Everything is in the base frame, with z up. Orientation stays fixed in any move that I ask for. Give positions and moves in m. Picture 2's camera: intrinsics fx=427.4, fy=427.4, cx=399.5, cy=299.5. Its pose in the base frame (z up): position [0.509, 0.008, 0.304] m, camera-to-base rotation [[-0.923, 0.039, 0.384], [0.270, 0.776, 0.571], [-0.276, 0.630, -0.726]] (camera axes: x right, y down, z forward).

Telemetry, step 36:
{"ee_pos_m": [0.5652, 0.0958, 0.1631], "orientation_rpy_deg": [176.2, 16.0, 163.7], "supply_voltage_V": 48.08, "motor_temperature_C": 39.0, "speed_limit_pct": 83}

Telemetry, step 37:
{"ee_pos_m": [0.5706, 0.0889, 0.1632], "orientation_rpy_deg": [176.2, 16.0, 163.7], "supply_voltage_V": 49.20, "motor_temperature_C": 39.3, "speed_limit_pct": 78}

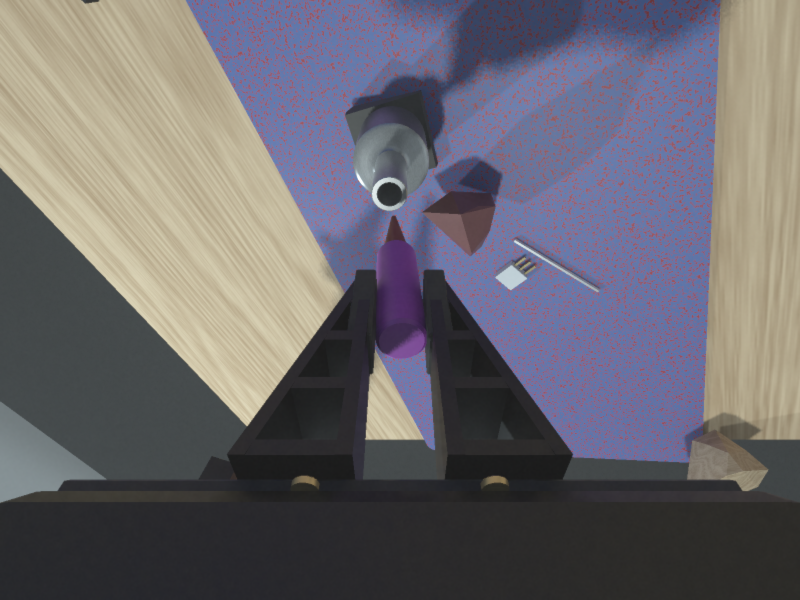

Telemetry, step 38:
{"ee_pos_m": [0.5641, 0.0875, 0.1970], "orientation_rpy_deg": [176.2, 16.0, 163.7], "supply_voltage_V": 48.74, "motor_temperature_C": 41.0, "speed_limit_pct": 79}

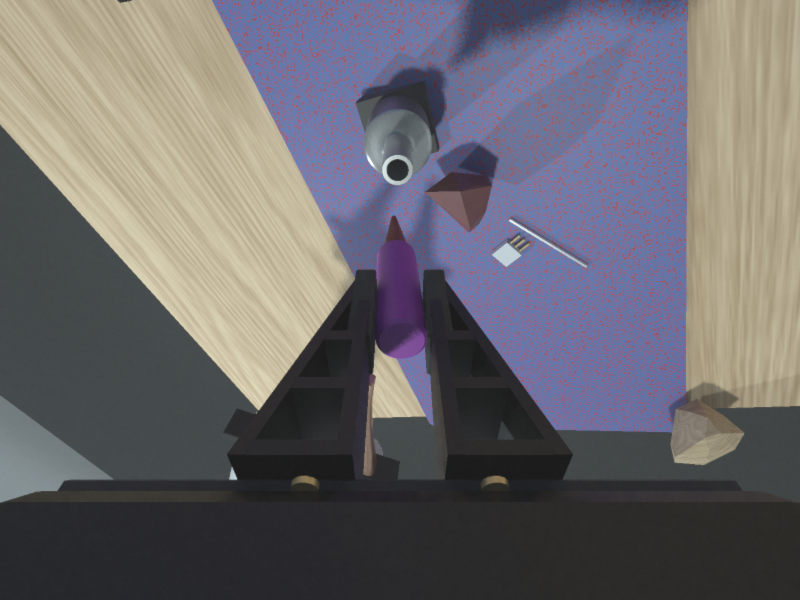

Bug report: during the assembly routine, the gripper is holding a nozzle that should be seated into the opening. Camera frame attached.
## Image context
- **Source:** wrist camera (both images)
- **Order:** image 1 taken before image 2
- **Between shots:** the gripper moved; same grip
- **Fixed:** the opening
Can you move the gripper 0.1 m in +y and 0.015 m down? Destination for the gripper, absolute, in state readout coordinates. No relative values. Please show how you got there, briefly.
Now at [0.5641, 0.0875, 0.1970]
Move by [0.0000, 0.1000, -0.0150]
x: 0.5641 + 0.0000 = 0.5641
y: 0.0875 + 0.1000 = 0.1875
z: 0.1970 - 0.0150 = 0.1820
Answer: [0.5641, 0.1875, 0.1820]
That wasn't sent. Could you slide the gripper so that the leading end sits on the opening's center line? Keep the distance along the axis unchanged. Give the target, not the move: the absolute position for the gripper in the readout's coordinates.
[0.5610, 0.0818, 0.1961]
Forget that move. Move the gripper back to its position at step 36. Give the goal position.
[0.5652, 0.0958, 0.1631]
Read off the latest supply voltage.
48.74 V
